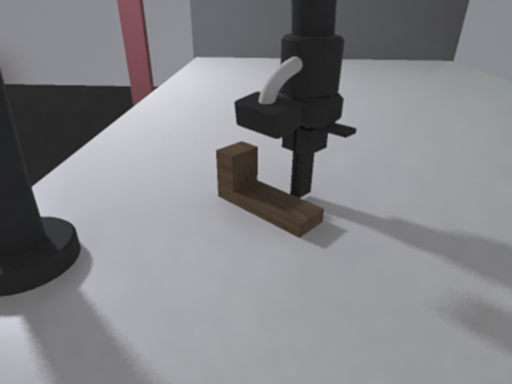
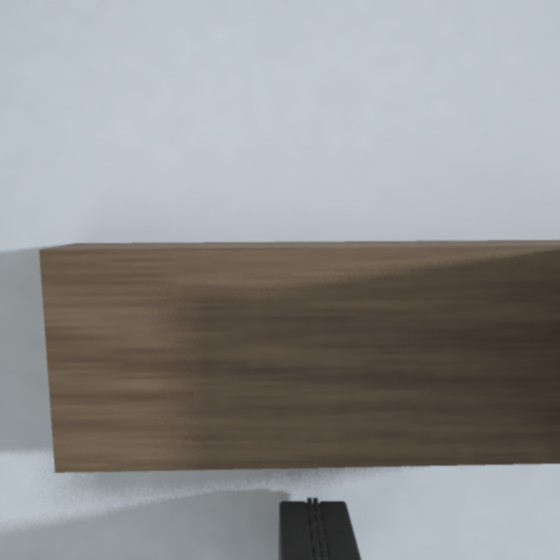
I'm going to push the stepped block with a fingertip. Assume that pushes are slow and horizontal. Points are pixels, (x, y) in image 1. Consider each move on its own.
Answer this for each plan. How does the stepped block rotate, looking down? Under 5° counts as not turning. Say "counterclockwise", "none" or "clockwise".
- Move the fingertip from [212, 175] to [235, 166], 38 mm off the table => clockwise
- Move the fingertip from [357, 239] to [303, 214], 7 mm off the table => none
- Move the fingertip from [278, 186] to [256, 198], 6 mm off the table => none
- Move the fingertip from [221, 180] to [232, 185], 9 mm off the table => none
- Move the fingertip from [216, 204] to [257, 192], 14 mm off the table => none
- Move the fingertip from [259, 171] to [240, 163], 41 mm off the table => none
